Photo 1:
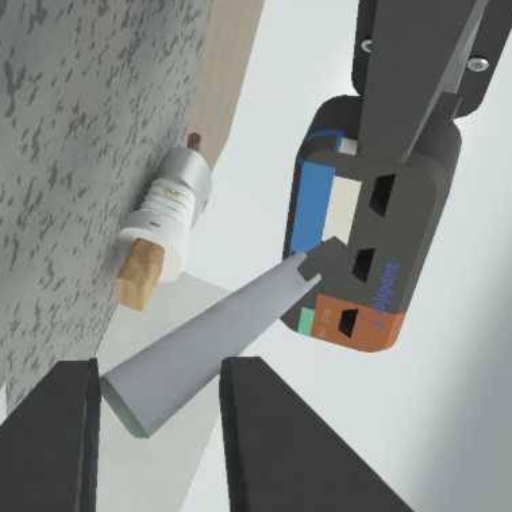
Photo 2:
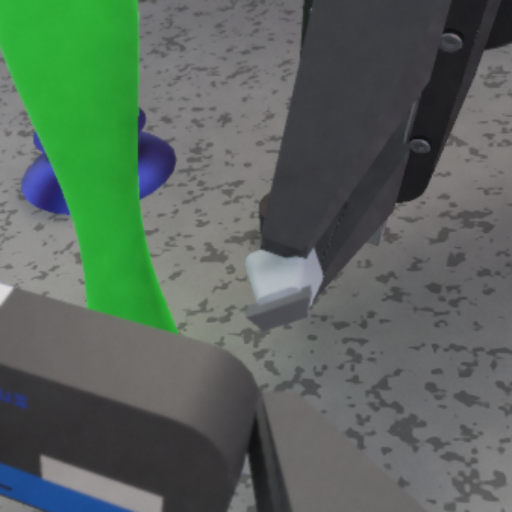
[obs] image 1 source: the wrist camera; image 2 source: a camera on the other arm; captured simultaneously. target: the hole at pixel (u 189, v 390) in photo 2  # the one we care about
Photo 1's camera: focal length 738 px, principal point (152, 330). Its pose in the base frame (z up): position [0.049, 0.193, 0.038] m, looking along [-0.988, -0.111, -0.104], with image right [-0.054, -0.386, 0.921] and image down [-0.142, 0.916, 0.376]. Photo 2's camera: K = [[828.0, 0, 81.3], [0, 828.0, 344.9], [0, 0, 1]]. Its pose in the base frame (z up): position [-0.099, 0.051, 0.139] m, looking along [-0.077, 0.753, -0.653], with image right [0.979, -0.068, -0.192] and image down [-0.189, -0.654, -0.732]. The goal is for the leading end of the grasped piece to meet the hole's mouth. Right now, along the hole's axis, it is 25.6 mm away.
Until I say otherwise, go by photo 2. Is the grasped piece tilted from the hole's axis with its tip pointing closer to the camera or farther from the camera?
Closer
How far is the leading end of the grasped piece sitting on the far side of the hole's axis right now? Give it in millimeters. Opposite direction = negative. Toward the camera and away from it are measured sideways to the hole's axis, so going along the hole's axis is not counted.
3.2
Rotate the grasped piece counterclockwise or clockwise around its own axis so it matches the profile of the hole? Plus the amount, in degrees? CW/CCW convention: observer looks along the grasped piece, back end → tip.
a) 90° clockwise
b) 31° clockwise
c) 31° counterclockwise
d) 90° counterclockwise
c
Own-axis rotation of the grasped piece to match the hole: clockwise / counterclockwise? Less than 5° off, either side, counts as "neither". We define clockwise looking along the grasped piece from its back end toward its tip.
Counterclockwise
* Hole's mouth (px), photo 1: (380, 194)
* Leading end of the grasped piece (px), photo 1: (331, 248)
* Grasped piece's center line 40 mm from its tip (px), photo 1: (149, 386)
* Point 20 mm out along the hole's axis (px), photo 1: (356, 263)
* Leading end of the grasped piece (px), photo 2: (281, 315)
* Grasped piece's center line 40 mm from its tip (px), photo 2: (283, 274)
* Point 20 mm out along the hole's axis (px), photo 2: (229, 304)
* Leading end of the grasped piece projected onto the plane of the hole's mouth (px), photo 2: (238, 427)
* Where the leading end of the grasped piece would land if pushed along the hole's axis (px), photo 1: (365, 158)
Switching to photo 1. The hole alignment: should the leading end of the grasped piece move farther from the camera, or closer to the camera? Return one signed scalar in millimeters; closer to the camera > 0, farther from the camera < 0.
-7.3
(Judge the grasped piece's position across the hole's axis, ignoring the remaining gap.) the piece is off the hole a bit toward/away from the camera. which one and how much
toward, 7.3 mm
